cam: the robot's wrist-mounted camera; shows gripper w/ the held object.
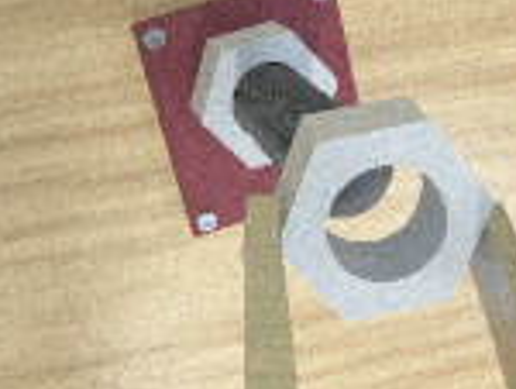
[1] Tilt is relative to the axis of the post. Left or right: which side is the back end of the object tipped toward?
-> Left
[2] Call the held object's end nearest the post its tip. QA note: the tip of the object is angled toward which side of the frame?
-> Right
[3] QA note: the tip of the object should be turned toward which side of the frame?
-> Left
